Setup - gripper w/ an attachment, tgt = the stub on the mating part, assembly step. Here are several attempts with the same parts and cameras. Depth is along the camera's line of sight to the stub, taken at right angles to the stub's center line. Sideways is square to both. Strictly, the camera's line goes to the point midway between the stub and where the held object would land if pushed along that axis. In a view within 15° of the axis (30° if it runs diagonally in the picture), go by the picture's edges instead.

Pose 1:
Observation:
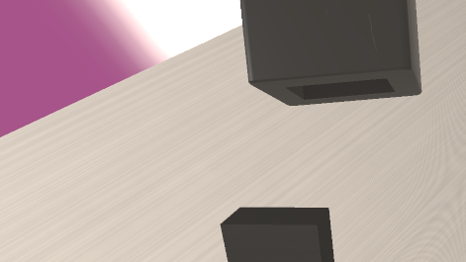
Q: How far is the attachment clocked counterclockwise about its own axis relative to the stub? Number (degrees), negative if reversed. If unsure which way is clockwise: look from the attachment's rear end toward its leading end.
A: -1
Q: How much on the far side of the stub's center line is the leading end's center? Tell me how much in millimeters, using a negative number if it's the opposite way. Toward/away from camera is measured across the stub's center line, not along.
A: 9.0
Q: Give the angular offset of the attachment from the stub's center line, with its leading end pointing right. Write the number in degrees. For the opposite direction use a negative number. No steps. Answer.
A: -1
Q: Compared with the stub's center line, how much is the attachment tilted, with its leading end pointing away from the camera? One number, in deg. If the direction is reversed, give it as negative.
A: -19
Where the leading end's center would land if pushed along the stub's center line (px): [350, 193]

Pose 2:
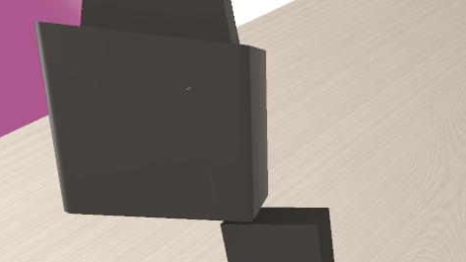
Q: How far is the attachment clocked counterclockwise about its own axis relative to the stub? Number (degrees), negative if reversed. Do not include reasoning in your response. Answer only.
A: 11
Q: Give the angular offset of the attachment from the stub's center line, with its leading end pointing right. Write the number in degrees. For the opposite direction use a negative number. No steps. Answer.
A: -8
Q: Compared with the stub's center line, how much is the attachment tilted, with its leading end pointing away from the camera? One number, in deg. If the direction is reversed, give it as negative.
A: -3
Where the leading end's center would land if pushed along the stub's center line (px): [182, 216]

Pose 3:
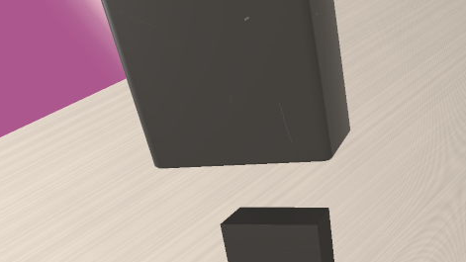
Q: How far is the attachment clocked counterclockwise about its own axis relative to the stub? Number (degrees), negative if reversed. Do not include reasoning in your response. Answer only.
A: 1
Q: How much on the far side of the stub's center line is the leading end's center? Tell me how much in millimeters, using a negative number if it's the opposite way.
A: 1.5
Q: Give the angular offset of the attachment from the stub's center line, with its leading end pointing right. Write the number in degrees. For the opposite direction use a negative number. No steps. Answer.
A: 3
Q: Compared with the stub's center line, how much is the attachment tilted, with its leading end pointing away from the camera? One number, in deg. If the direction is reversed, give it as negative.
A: 2
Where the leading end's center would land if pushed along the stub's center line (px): [271, 213]

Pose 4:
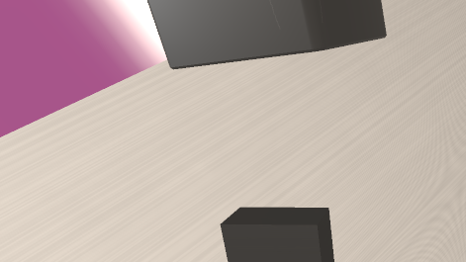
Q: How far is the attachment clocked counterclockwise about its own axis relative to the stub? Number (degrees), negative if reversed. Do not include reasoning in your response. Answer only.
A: -20
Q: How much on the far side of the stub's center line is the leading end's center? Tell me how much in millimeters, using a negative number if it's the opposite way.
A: -1.3
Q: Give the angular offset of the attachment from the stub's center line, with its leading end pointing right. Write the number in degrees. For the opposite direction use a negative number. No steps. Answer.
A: 7
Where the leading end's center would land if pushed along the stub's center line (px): [302, 215]

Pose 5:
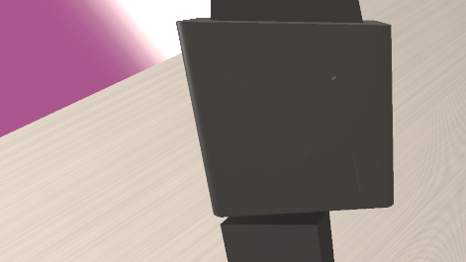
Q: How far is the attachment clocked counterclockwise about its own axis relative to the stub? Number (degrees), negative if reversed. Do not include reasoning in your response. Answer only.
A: 15
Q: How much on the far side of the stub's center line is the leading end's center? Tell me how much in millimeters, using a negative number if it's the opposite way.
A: -2.0
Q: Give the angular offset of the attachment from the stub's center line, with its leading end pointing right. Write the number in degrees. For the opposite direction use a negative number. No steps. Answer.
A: -1
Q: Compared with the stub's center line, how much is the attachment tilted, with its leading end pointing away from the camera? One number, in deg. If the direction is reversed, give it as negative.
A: 2
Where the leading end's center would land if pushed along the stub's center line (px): [309, 216]

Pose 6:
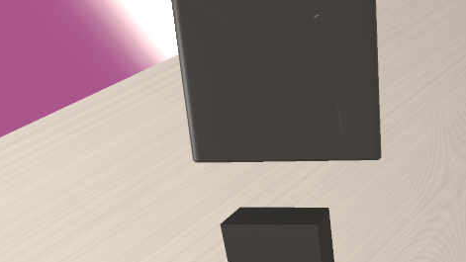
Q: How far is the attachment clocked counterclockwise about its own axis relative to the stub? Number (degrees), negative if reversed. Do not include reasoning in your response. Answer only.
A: 9
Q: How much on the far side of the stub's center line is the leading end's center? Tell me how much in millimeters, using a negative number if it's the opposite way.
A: -1.6
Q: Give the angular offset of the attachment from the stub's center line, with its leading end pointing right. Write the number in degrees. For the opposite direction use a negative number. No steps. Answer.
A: -3
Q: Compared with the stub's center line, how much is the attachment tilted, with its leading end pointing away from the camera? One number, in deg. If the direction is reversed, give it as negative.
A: -10
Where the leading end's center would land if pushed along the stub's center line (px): [304, 216]

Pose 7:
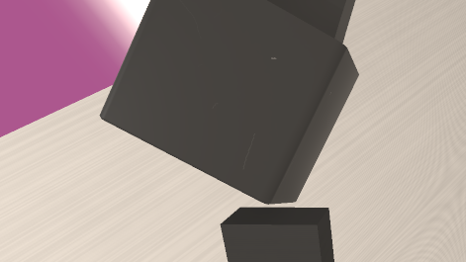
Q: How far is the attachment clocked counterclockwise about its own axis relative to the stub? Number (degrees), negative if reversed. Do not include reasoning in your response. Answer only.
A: 0
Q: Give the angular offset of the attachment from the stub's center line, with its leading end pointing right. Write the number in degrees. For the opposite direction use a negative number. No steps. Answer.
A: -33
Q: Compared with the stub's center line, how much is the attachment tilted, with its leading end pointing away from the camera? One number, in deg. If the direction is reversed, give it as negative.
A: -6
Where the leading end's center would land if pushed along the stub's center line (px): [219, 216]

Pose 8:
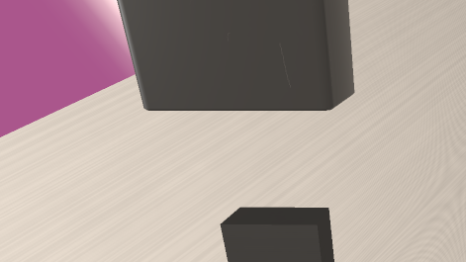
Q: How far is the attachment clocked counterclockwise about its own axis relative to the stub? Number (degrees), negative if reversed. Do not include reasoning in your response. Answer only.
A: 0
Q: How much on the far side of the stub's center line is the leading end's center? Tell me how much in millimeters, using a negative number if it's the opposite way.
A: 0.0
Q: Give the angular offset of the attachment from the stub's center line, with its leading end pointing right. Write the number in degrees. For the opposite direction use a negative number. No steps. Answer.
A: 0
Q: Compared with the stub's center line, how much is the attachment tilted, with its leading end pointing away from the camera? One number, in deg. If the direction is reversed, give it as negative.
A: 0
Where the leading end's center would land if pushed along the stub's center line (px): [276, 215]
